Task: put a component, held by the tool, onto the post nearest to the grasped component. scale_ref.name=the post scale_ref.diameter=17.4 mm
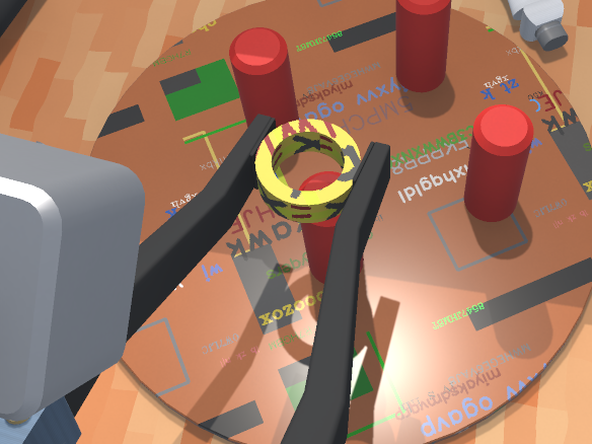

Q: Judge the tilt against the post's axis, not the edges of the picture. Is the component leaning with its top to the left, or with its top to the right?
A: Top to the right

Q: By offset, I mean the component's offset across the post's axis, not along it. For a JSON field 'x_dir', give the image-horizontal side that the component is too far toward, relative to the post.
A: left

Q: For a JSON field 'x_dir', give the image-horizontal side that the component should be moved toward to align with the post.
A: right

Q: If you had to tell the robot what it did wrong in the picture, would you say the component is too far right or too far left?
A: I'd say it's too far left.

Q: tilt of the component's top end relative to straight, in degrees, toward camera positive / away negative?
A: -5.1°

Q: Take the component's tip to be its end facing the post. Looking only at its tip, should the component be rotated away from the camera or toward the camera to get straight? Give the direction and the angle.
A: Away from the camera, 5.1°

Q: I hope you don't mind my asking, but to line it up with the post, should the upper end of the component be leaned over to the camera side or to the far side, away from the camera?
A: Camera side
